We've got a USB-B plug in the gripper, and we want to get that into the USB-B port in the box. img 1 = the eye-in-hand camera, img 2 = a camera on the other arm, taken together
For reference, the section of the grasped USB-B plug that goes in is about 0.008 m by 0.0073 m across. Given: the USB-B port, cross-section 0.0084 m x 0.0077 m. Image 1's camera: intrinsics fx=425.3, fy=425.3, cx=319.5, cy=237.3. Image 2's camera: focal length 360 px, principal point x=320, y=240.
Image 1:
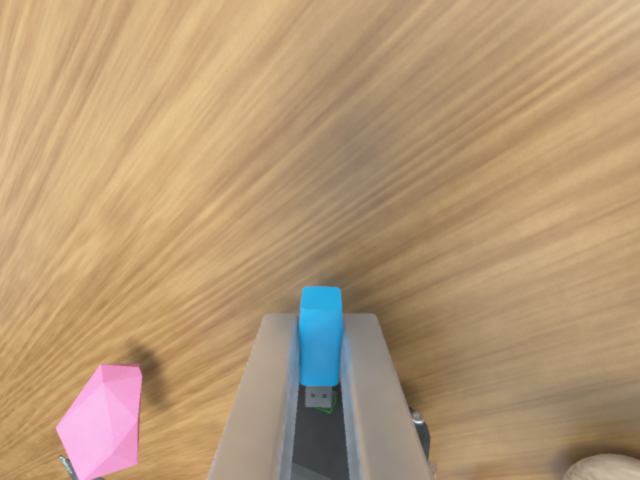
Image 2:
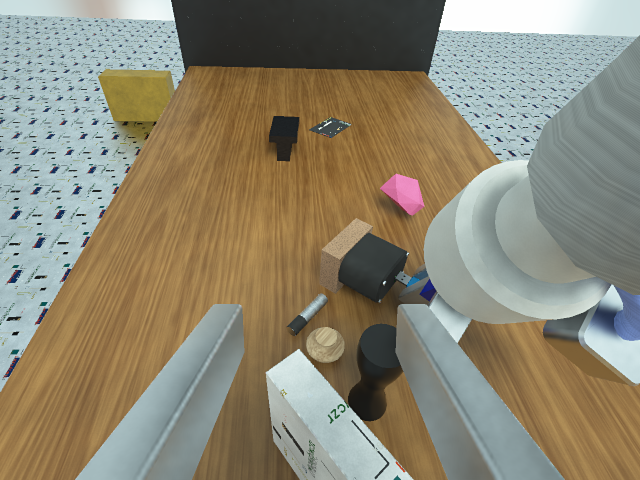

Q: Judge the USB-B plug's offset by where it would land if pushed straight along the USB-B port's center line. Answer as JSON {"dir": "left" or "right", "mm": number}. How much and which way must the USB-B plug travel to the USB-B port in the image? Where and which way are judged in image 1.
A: {"dir": "right", "mm": 1.4}
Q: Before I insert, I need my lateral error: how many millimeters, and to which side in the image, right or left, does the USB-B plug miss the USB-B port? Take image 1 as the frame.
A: 1.4 mm, left
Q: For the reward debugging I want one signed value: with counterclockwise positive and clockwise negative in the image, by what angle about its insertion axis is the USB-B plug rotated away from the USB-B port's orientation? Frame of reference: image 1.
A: 25°
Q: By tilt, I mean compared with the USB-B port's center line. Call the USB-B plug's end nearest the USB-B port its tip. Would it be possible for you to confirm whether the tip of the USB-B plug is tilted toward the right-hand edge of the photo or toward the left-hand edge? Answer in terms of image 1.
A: It is tilted toward the left-hand edge.
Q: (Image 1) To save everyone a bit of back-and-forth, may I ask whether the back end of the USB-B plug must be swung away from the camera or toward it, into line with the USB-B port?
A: Away
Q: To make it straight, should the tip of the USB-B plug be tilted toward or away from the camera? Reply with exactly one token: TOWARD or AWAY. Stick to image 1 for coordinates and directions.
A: TOWARD
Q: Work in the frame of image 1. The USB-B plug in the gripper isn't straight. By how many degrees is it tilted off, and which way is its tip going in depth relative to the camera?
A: 2°, tip away from the camera
